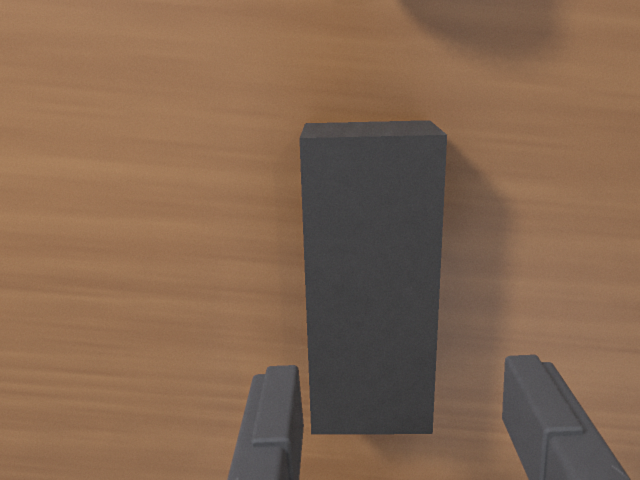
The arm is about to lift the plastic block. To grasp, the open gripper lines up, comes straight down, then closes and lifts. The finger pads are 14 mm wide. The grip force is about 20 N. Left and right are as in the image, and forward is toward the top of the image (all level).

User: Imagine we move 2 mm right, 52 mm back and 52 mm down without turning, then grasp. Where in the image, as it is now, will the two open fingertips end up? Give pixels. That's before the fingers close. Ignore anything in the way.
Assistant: [316, 435] and [447, 430]

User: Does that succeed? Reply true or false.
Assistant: false

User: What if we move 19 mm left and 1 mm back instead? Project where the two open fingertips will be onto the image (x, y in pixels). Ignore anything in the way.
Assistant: [216, 400] and [414, 392]
